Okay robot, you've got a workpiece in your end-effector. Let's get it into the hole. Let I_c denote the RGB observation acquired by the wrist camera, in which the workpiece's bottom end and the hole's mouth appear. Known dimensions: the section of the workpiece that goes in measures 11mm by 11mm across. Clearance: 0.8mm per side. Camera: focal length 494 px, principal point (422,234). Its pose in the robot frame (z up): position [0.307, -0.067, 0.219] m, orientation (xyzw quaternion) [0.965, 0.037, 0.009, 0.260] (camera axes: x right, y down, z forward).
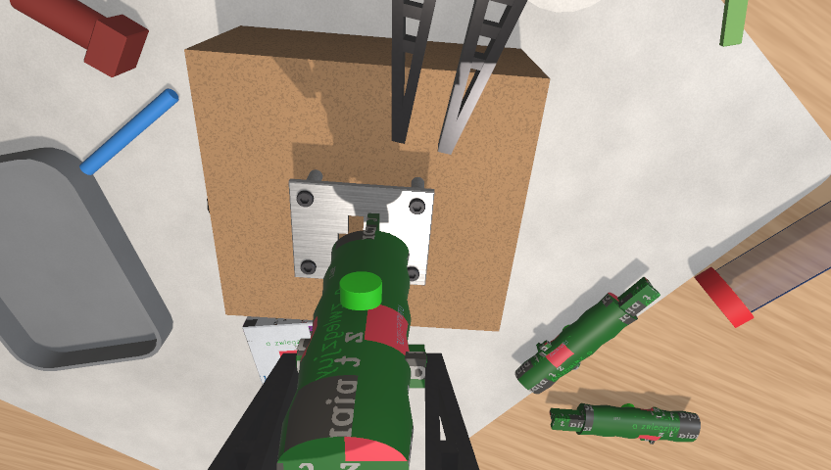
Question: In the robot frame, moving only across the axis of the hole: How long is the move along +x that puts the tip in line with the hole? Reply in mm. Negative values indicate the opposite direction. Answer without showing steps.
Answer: -6.9
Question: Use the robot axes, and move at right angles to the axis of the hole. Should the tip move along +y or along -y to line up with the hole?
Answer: -y
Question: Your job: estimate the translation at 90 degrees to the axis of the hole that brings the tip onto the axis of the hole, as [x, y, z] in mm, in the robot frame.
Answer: [-6.9, -6.3, 0.0]
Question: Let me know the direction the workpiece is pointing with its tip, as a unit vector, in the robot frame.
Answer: [-0.03, -0.08, -1.00]
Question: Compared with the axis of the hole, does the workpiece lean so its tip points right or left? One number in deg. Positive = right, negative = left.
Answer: -1
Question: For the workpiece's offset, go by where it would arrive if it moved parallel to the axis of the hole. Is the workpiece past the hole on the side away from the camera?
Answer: No
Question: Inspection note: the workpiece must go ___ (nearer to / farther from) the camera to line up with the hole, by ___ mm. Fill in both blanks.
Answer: Farther from, 7.4 mm
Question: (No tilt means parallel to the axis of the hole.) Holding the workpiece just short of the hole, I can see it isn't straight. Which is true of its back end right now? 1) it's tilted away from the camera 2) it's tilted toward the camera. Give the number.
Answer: 2
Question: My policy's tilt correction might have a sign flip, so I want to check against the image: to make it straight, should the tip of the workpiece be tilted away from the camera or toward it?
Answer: The tip should be tilted toward the camera.
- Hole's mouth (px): (355,231)
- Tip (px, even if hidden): (373,227)
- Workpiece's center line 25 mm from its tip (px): (369,264)
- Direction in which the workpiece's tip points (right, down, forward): [-0.03, -0.43, 0.90]
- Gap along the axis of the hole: 7.5 mm
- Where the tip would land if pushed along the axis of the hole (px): (375,217)
